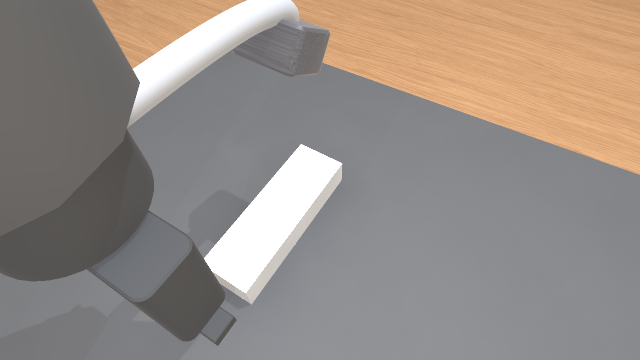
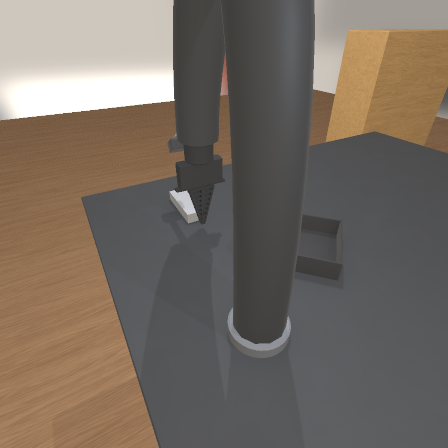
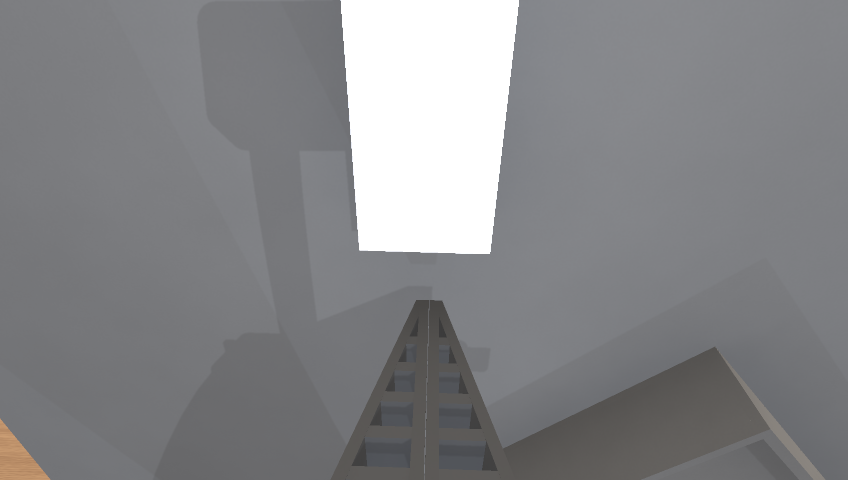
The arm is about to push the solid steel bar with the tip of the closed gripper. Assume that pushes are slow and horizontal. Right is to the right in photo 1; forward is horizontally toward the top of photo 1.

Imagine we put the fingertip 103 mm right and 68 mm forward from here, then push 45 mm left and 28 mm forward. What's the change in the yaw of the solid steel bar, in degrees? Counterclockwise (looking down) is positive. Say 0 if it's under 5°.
21
